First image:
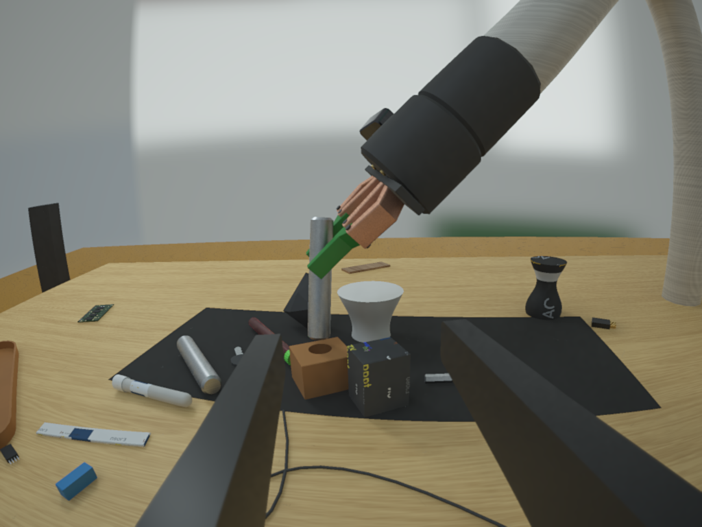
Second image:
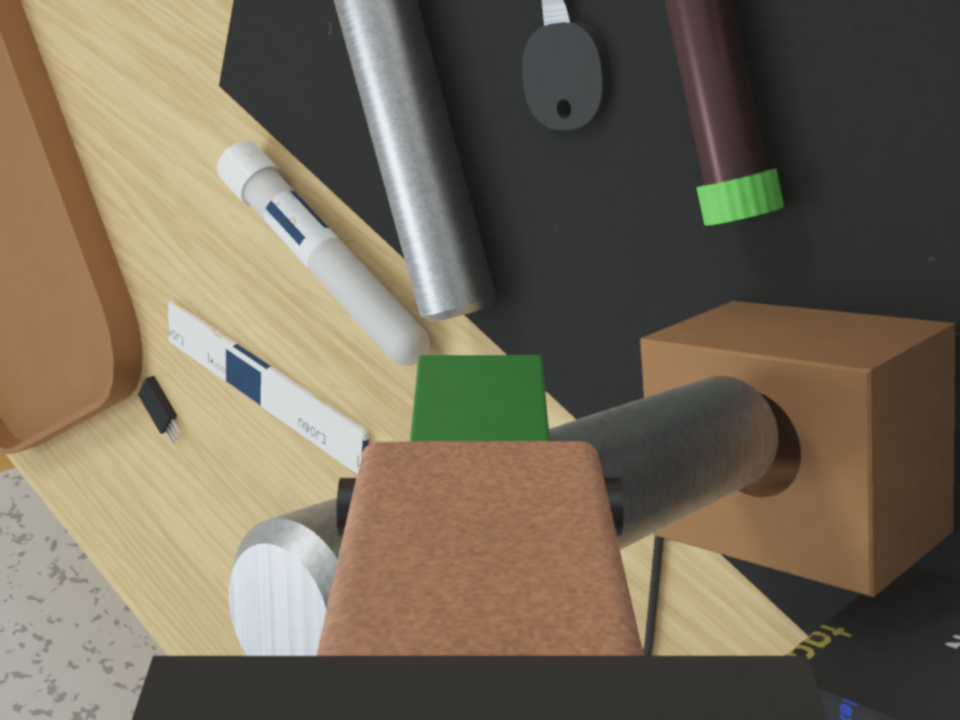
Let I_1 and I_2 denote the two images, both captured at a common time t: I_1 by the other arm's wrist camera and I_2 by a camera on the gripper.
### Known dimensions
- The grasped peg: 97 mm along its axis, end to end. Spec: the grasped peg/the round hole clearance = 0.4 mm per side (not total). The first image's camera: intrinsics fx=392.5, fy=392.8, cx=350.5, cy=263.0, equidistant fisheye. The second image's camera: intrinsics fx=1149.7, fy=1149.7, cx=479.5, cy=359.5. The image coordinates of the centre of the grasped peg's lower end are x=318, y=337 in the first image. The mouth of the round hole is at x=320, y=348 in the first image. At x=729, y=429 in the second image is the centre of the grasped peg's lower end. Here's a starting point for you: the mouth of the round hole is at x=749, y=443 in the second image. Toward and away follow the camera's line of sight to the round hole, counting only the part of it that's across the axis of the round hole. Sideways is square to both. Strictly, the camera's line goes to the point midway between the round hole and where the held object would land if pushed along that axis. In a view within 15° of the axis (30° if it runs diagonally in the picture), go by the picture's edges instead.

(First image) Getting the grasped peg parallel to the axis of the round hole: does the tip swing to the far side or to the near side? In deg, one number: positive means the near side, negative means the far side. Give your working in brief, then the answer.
If it were straight, the grasped peg would be seen about 65° from end-on
It's seen about 75° from end-on
Its rear end leans 75 - 65 = 10° to the far side, so its tip points to the near side
So: -10

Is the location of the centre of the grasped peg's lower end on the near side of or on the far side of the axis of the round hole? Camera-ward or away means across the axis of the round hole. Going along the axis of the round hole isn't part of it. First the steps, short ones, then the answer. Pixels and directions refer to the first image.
The first image: tip at x=318, y=337, round hole at x=320, y=348
The second image: tip at x=729, y=429, round hole at x=749, y=443
Let g be the gap along the axis, d the offset away from the first image's camera, and s the offset to the right in the first image
s ≈ -0.3 mm
In the first image it looks 9.0 mm out along the axis: 0.9 g + 0.45 d = 9.0
In the second image it looks 1.6 mm out along the axis: 0.62 g - 0.61 d - 0.49 s = 1.6
Solving: g = 7.4 mm, d = 5.2 mm
So: Far side

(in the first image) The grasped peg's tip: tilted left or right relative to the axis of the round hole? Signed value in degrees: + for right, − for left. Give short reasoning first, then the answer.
Tip at x=318, y=337
50 mm back along its center line: x=320, y=277
If it were straight, that would be at x=315, y=279
The difference has a component of 5.2 px right
At about 1.27 px/mm, that's 5.2 / 1.27 = 4.1 mm
Its rear end leans asin(4.1 / 50) = 5° that way, so its tip points left
So: -5

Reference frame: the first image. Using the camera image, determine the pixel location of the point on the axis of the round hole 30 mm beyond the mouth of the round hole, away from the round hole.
x=317, y=314

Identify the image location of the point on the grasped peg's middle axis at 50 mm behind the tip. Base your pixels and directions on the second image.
x=555, y=501

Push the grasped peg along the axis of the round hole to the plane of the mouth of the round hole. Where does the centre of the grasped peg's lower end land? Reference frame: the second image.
x=755, y=416

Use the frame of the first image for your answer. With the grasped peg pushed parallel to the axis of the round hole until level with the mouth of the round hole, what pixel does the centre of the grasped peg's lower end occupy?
x=319, y=346

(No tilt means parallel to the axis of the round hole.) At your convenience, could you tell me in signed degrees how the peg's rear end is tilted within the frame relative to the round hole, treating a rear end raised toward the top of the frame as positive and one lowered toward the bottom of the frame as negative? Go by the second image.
+3°

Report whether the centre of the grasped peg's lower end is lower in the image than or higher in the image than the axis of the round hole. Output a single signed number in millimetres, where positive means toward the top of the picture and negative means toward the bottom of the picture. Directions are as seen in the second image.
+3.5
